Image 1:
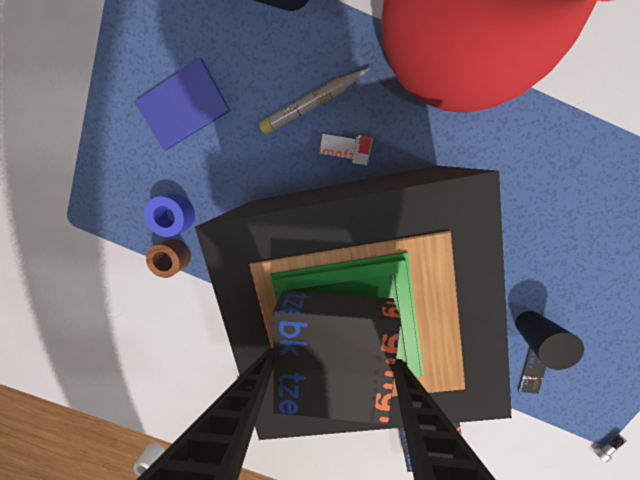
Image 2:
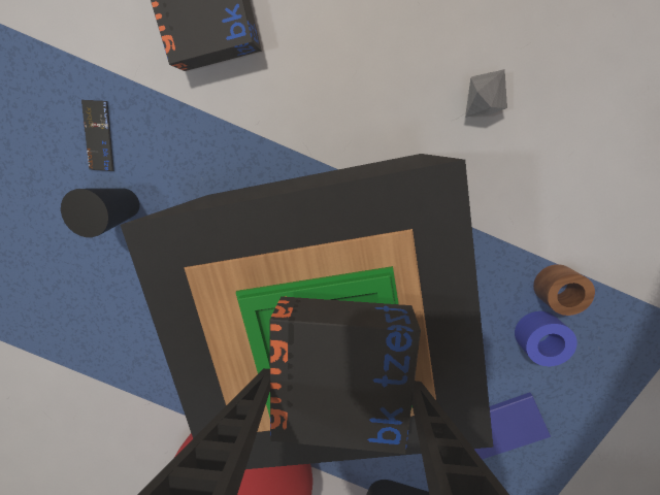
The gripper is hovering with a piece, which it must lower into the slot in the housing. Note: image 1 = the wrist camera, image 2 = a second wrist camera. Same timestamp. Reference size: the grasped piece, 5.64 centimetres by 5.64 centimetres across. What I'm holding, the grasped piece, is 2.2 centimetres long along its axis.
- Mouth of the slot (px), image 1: [348, 330]
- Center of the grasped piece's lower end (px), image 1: [334, 342]
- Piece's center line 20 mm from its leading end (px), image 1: [333, 367]
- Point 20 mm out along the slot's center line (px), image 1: [349, 352]
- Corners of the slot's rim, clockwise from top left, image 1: [287, 290], [394, 274], [408, 368], [308, 379]
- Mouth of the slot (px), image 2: [326, 356]
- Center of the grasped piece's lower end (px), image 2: [342, 357]
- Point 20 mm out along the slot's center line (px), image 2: [323, 383]
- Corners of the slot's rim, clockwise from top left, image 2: [254, 310], [377, 292], [395, 400], [281, 413]
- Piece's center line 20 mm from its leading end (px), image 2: [340, 386]
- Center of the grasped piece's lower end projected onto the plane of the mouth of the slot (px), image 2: [342, 350]
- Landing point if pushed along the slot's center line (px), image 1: [335, 335]
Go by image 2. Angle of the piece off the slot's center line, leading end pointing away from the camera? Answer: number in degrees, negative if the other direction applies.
0
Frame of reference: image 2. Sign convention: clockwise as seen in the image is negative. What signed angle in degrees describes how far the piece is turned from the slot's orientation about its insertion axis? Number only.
-13
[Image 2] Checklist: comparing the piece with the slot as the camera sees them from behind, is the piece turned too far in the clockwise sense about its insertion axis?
Yes
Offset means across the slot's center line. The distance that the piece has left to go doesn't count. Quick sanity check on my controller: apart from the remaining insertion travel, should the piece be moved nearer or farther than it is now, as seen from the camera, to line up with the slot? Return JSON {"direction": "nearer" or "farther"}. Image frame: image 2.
{"direction": "farther"}
